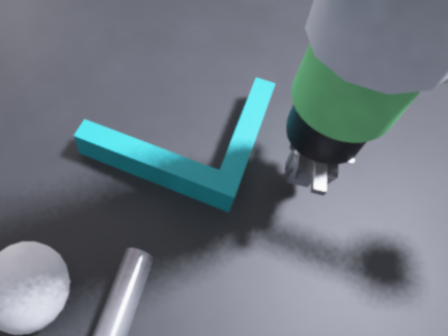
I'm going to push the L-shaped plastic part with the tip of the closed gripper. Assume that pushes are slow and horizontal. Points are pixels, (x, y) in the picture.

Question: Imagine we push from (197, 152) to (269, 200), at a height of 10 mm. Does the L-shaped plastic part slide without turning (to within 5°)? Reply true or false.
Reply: true
